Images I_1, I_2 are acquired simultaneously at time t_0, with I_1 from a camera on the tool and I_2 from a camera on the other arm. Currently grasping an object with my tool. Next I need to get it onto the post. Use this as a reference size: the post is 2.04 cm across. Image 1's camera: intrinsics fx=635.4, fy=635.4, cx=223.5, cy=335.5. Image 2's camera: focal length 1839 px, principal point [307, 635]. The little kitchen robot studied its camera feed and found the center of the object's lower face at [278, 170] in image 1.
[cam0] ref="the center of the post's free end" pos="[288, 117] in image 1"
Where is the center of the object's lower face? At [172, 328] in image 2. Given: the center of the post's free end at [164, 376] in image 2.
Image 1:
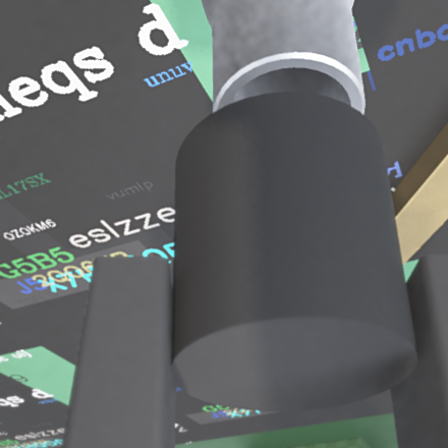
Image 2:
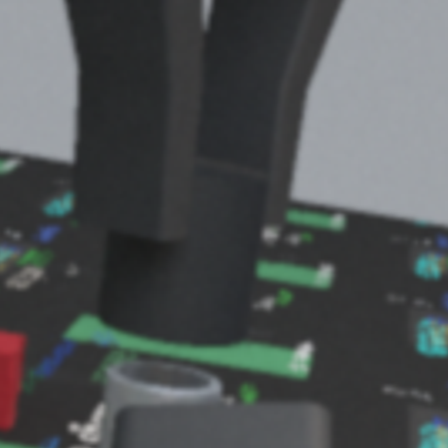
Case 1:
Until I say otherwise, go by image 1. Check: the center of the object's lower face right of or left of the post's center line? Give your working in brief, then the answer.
Leading end at [278, 170], post at [288, 117]
Gap along the axis ≈ 8.3 mm
Pushed straight on, it lands at [275, 122]
Its miss has a component of 13.4 px left
Scale that way ≈ 7.45 px/mm
Offset = 13.4 / 7.45 = 1.8 mm
Answer: Left
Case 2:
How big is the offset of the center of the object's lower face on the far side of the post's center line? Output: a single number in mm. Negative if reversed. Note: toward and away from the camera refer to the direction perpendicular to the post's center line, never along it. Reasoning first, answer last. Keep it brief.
Image 1: leading end at [278, 170], post at [288, 117]
Image 2: leading end at [172, 328], post at [164, 376]
Let g be the gap along the axis, d the offset away from image 1's camera, and s the offset to the right in image 1
s ≈ -1.8 mm
In image 1 it looks 6.3 mm out along the axis: 0.72 g + 0.7 d + 0.01 s = 6.3
In image 2 it looks 0.2 mm across the axis (right is positive): -0.93 d - 0.38 s = 0.2
Solving: g = 8.3 mm, d = 0.5 mm
Answer: 0.5
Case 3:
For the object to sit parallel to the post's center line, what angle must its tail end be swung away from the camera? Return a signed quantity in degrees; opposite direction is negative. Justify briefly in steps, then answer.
If it were straight, the object would be seen about 50° from end-on
It's seen about 50° from end-on
Its tail end leans 50 - 50 = 0°
Answer: 0
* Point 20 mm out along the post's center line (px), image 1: [298, 242]
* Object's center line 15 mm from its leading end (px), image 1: [285, 269]
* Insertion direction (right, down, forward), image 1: [-0.02, -0.90, 0.43]
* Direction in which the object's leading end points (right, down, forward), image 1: [-0.02, -0.90, 0.43]
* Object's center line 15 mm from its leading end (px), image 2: [183, 243]
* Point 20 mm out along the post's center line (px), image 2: [179, 264]
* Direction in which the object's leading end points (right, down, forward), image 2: [-0.16, 0.92, 0.35]
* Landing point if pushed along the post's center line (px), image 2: [166, 374]
